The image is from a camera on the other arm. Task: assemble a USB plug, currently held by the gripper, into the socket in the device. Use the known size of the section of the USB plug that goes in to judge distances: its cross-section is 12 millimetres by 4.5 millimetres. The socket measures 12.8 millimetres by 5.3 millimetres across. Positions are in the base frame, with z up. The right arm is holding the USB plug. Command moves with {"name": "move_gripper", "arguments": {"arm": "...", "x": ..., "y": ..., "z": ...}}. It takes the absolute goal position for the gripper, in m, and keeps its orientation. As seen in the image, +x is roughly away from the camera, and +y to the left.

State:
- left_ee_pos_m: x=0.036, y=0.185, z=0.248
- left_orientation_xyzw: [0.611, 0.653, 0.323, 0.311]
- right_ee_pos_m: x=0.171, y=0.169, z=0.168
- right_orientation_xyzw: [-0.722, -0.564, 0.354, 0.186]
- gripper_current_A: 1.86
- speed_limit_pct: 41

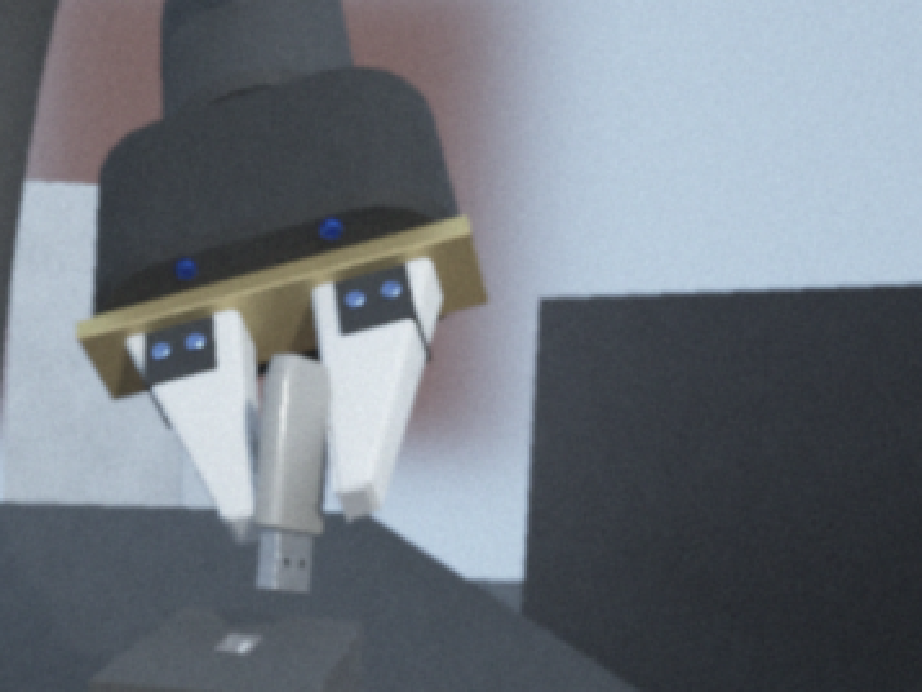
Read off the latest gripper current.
1.86 A
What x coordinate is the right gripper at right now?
0.171 m
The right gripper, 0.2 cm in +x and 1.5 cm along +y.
{"name": "move_gripper", "arguments": {"arm": "right", "x": 0.173, "y": 0.184, "z": 0.168}}
